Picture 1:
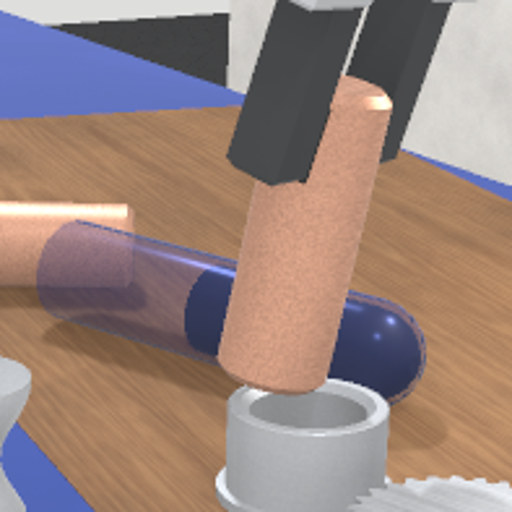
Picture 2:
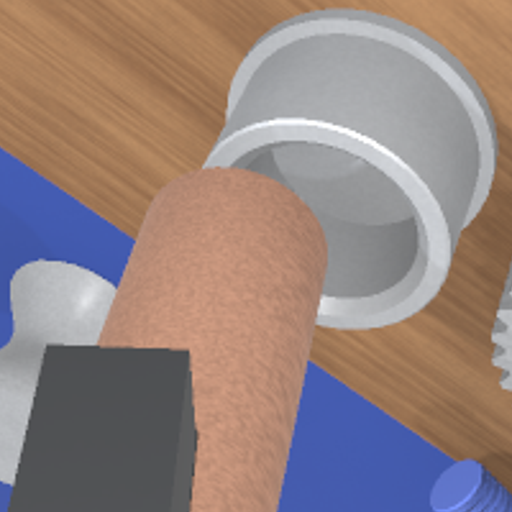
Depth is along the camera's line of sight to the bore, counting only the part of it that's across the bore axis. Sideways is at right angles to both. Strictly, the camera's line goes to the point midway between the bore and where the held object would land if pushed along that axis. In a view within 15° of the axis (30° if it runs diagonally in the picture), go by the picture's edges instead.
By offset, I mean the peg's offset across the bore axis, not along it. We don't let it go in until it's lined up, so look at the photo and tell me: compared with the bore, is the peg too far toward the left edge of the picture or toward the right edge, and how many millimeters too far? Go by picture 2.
Toward the left edge, 9 mm
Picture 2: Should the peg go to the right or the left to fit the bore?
It should go to the right.
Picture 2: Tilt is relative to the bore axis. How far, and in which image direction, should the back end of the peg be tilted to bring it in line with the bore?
6° to the left
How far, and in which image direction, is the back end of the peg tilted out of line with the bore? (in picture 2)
6° to the right
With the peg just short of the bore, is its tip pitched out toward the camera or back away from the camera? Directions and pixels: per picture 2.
Back away from the camera
